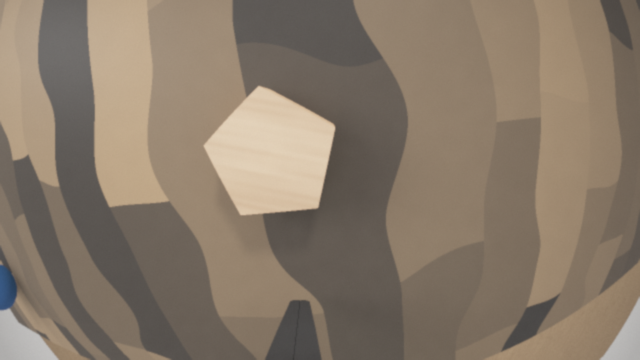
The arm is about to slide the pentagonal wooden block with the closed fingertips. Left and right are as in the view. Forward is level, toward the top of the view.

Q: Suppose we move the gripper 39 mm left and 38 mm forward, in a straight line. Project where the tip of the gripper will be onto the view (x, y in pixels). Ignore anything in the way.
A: (202, 228)

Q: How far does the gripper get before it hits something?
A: All the way
